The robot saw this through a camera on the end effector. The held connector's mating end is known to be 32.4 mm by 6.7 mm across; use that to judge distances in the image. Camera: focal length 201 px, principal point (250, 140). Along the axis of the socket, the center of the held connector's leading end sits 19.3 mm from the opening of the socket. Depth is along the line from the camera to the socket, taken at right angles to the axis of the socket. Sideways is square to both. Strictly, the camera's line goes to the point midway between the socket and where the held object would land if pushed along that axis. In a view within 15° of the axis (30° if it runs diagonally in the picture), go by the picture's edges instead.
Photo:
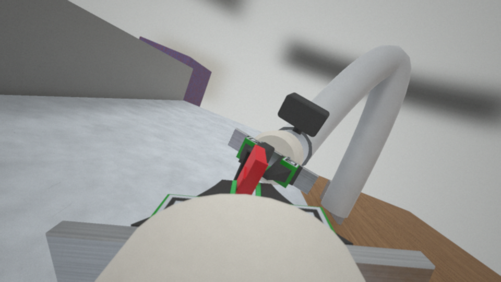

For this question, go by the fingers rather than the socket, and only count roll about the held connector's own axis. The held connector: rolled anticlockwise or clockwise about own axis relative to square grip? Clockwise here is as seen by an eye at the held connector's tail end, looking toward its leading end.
Clockwise
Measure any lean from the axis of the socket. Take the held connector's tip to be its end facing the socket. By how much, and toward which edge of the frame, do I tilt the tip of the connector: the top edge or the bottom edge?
21° toward the bottom edge
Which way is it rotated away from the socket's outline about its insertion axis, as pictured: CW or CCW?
CW
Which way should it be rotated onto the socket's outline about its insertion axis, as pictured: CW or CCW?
CCW
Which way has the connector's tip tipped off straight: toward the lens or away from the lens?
Away from the lens, by 20°.
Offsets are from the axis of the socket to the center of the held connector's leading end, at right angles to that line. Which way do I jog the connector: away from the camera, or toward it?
away
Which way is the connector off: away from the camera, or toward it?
toward
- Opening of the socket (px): (243, 171)
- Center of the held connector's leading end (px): (249, 167)
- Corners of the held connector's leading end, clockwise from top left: (255, 144), (264, 148), (243, 189), (234, 185)
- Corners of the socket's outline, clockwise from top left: (247, 151), (255, 156), (239, 190), (232, 185)
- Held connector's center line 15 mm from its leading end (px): (248, 177)
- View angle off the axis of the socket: 35°
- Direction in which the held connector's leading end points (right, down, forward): [0.02, -0.28, 0.96]
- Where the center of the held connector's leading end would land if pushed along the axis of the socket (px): (261, 161)
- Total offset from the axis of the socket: 18.9 mm
